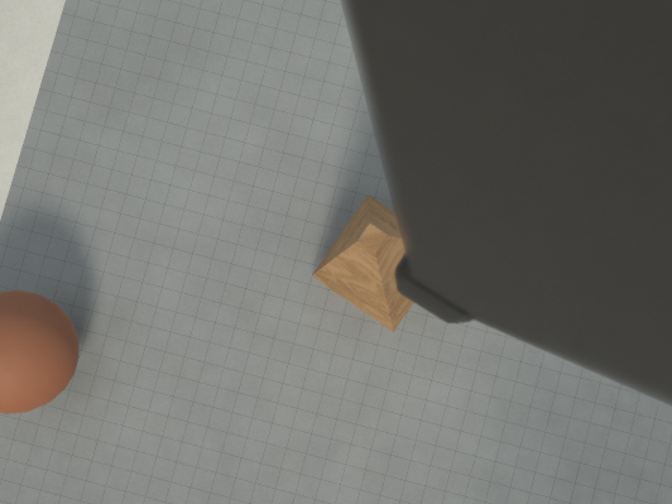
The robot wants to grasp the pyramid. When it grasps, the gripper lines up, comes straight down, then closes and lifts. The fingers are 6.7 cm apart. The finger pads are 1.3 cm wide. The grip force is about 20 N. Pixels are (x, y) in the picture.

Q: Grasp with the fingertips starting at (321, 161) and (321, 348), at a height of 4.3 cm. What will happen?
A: It slips out as the fingers close.
